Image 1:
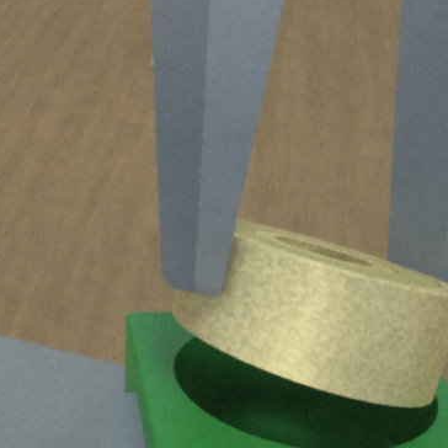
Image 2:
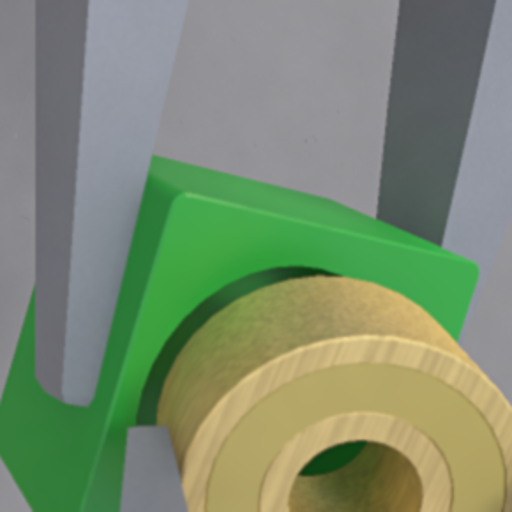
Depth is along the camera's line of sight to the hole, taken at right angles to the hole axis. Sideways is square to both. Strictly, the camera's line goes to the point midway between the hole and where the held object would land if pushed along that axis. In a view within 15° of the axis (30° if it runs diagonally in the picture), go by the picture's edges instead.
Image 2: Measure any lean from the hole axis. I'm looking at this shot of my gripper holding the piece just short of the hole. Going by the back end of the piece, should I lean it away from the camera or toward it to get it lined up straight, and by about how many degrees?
Away from the camera, 10°
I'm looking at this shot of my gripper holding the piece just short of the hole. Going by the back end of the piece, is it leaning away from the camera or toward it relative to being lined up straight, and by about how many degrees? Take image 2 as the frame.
Toward the camera, 10°
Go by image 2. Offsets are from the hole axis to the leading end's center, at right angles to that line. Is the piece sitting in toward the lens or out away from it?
out
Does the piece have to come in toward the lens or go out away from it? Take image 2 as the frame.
in
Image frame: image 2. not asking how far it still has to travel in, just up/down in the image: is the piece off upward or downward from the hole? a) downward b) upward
b
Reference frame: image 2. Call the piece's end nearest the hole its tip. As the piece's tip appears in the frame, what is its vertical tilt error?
Tip tilted up
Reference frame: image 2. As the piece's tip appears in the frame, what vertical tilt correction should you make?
Tip tilted down
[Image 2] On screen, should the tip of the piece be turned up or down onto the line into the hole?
down
